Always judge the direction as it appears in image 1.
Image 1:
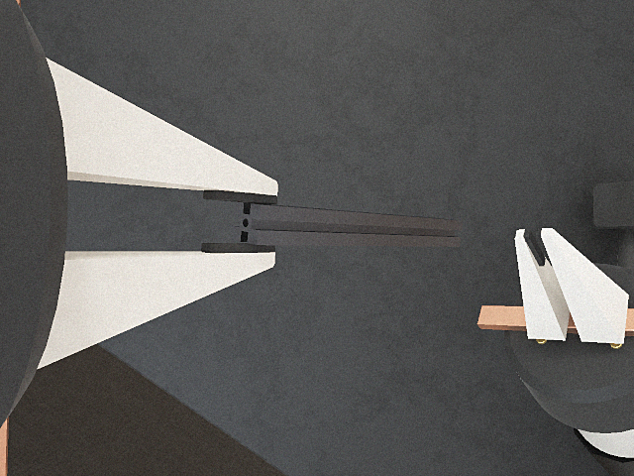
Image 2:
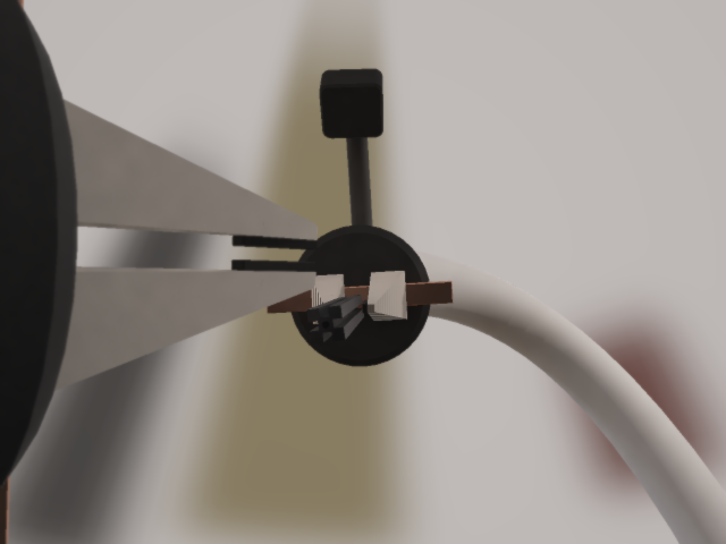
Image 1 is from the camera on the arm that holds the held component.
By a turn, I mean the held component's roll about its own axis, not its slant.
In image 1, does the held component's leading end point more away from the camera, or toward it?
Away
